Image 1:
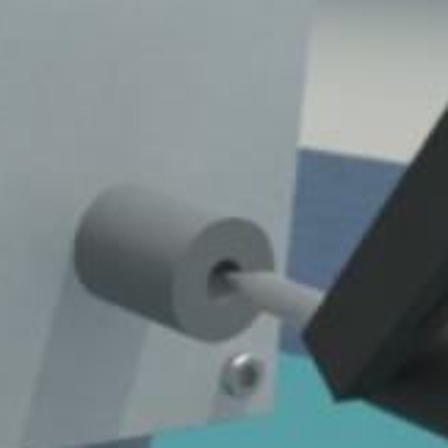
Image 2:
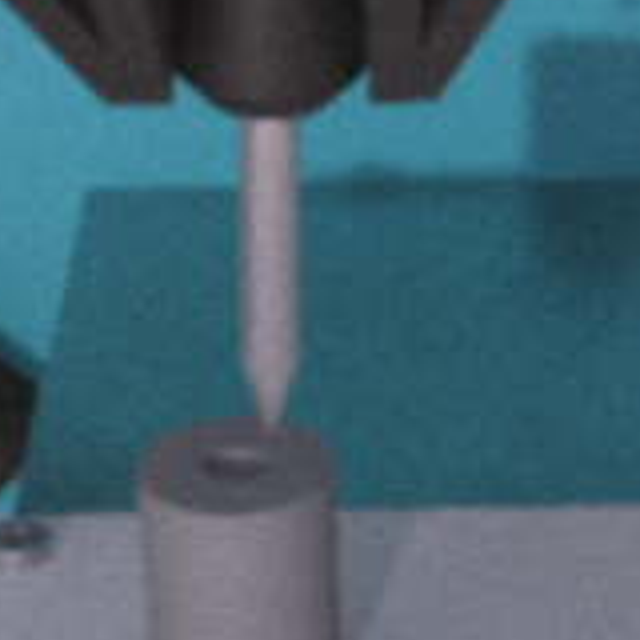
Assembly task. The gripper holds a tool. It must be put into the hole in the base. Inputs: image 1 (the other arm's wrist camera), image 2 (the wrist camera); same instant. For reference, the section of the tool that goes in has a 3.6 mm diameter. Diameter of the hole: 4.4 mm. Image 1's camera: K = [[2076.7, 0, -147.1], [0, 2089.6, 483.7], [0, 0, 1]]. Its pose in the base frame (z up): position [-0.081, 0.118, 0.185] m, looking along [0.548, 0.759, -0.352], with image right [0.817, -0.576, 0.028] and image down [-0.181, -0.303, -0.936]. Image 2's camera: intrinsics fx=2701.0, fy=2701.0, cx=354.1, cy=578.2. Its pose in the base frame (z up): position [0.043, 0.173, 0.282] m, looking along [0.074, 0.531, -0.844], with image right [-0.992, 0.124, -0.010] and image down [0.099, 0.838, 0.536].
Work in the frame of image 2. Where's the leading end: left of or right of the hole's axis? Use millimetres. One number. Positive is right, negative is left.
2
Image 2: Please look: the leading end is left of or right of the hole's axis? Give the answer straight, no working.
Right
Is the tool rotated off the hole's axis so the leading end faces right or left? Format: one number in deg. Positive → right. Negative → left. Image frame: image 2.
-2.4
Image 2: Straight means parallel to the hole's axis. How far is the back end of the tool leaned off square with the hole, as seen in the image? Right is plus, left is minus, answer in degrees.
2.4°
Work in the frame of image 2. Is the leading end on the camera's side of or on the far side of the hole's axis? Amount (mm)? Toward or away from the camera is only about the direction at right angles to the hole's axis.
Camera's side, 2 mm
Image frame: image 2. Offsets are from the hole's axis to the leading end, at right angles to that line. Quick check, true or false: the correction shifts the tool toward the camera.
False
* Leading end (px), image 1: (227, 276)
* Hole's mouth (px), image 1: (224, 280)
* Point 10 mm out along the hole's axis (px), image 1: (292, 306)
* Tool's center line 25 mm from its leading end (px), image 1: (404, 348)
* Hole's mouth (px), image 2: (235, 464)
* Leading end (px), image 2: (269, 432)
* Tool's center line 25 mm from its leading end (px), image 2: (269, 50)
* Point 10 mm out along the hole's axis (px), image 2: (227, 323)
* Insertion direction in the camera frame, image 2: [0.02, 0.84, 0.54]
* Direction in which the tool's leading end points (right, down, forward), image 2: [-0.02, 0.85, 0.53]
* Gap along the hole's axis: 3 mm
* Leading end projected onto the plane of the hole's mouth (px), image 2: (271, 475)
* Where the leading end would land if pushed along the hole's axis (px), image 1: (206, 268)
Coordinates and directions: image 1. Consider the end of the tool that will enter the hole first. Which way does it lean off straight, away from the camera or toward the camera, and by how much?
Away from the camera, 2.1°
